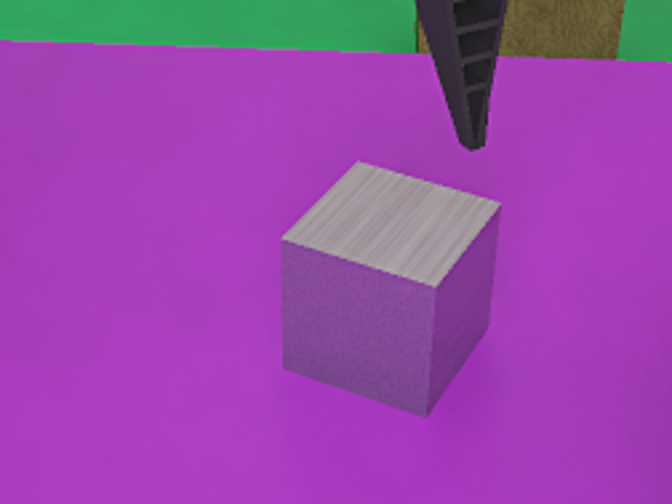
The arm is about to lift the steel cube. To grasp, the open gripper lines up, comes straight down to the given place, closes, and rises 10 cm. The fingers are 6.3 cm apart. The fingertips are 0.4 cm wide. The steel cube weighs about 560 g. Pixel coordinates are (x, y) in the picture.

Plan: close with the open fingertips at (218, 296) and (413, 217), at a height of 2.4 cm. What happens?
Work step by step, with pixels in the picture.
Way in: clear.
The fingers overlap it by 1.8 cm from their tips.
They meet a corner or a slope.
That's too steep for friction to hold.
Answer: It slips out as the fingers close.
